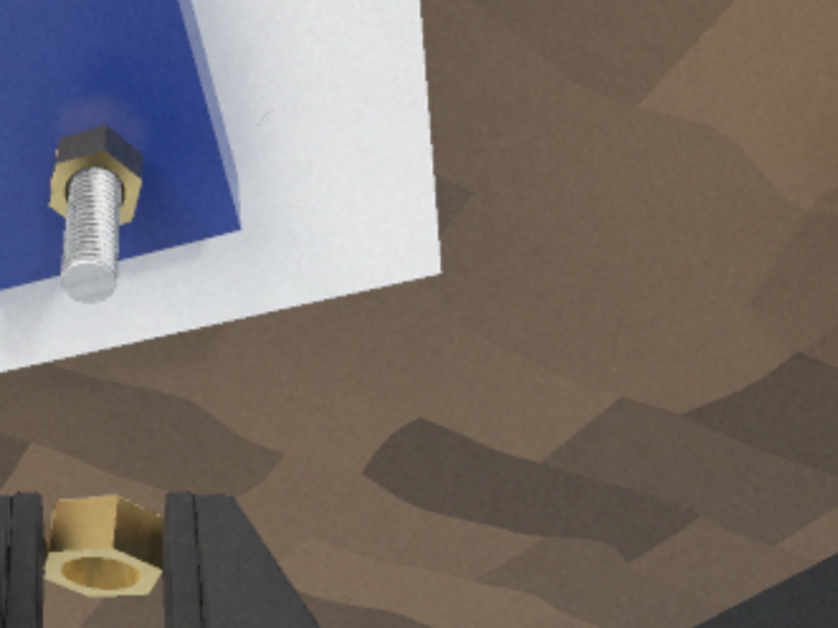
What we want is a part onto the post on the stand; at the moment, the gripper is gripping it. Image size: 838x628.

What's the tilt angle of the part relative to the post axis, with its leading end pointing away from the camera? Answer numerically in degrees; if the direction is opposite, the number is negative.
-9

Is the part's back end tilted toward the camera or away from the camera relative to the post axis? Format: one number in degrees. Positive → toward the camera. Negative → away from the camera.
-9

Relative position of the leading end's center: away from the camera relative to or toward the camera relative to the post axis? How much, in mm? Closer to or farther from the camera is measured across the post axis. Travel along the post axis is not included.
0.7 mm away

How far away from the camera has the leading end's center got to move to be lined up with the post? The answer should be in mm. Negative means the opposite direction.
-0.7

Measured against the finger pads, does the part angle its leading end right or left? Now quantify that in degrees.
6° right

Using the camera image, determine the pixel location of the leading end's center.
(106, 520)

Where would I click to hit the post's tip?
(88, 283)

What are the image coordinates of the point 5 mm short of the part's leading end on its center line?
(100, 572)

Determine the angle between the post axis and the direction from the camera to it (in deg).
41

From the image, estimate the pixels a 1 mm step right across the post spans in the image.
9.6

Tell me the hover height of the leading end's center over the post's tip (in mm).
29.8

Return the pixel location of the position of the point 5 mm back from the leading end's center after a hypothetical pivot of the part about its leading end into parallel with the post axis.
(104, 568)
